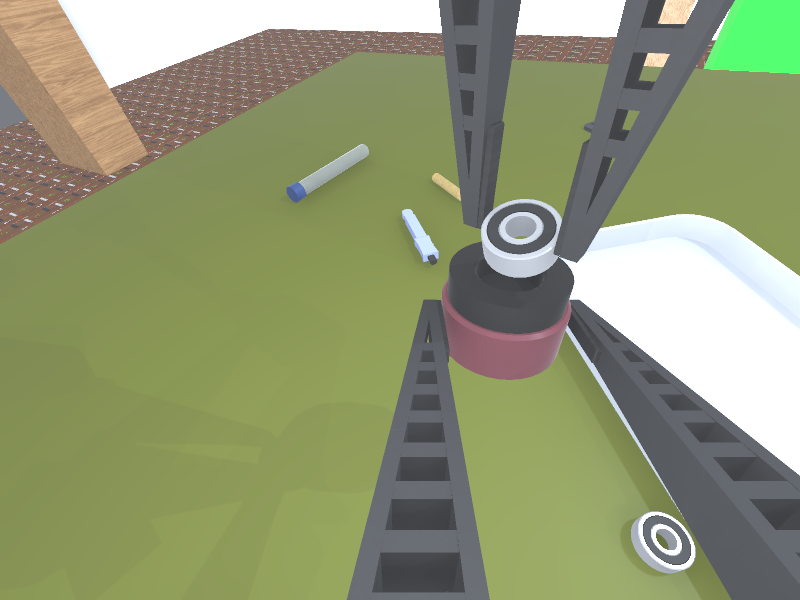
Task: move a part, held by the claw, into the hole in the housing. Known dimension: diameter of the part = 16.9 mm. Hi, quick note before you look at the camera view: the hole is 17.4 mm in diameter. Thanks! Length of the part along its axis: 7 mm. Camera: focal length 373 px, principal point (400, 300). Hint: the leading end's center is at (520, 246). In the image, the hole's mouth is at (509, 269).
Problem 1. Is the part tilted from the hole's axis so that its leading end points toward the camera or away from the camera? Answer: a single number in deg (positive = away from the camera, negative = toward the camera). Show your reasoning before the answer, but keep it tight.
If it were straight, the part would be seen about 61° from end-on
It's seen about 38° from end-on
Its tail end leans 61 - 38 = 23° toward the camera, so its leading end points away from the camera
Final answer: 23
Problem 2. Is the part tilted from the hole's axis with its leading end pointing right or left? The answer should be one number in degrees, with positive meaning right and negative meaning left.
7
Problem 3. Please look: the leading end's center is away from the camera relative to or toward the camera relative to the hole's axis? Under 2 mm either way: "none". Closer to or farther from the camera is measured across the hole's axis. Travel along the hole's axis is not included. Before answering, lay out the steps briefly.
Leading end at (520, 246), hole at (509, 269)
Gap along the axis ≈ 10.2 mm
Pushed straight in, it lands at (513, 282)
Its miss has a component of 12.0 px toward the camera
Scale that way ≈ 2.21 px/mm
Offset = 12.0 / 2.21 = 5.4 mm
Final answer: toward
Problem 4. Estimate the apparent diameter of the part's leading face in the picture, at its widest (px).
77 px
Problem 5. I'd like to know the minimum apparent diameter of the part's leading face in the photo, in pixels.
58 px
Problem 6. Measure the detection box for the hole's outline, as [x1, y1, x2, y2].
[476, 252, 544, 290]
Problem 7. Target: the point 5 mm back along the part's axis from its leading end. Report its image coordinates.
(520, 232)
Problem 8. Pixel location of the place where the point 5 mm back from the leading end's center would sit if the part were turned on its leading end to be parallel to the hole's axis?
(524, 227)
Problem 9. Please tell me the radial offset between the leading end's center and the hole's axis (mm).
5.6 mm
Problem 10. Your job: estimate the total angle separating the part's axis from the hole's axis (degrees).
25°
